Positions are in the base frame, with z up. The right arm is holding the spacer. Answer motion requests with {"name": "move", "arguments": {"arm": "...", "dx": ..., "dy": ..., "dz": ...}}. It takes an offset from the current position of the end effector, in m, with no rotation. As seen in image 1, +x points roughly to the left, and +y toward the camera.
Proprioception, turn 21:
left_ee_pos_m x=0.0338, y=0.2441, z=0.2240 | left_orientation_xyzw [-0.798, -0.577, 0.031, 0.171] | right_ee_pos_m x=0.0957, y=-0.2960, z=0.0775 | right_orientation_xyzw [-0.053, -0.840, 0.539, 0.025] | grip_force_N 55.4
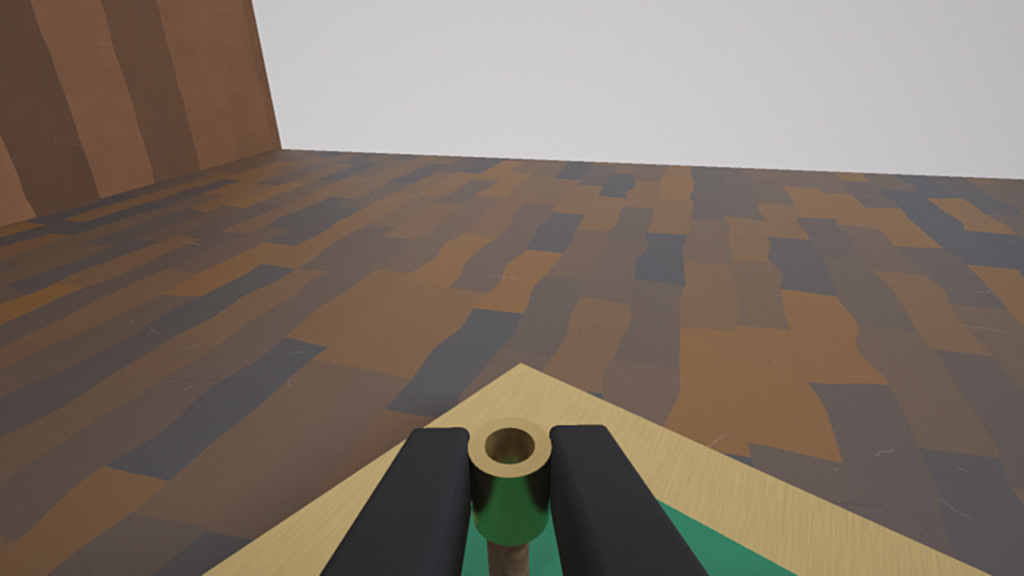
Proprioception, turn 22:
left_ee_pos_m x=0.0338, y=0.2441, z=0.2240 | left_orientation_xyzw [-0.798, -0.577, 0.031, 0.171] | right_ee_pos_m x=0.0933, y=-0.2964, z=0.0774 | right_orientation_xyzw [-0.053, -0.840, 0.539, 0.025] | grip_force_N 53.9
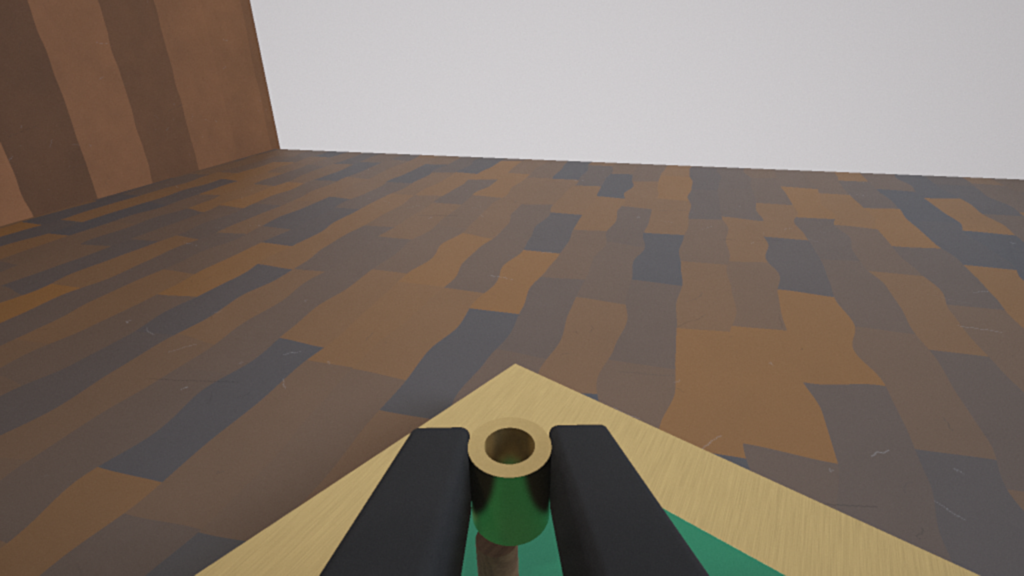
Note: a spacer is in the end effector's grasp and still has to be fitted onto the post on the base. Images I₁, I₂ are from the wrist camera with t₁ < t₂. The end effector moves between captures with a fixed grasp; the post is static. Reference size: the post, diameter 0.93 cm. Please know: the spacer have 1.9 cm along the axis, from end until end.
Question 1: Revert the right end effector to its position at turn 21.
{"name": "move", "arguments": {"arm": "right", "dx": 0.0024, "dy": 0.0004, "dz": 0.0001}}

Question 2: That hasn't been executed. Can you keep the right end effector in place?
{"name": "move", "arguments": {"arm": "right", "dx": 0.0000, "dy": 0.0000, "dz": 0.0000}}

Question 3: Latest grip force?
53.9 N
